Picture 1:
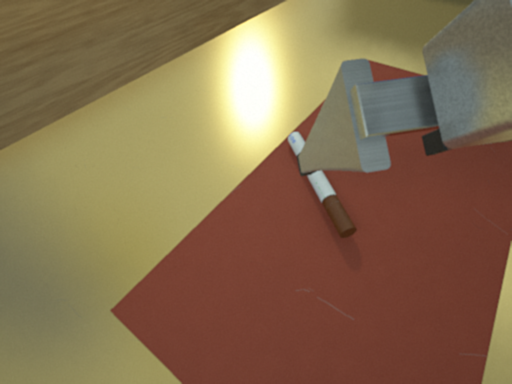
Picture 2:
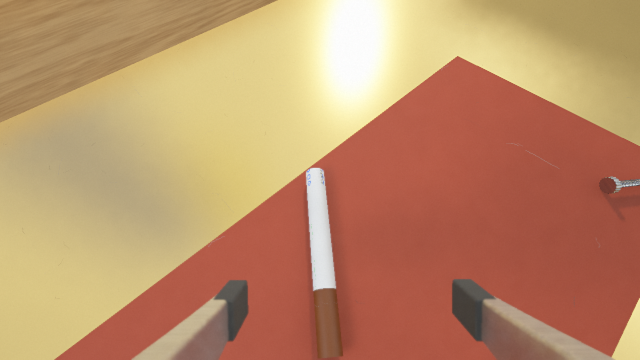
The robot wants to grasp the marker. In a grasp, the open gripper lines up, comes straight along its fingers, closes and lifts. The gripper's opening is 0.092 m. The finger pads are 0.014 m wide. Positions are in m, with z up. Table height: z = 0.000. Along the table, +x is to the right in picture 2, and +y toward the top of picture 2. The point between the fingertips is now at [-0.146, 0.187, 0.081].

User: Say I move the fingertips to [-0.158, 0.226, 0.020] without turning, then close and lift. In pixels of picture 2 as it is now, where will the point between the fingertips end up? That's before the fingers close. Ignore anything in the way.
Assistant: [323, 253]

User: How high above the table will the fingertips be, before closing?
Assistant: 0.020 m

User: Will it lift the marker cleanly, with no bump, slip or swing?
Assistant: No.
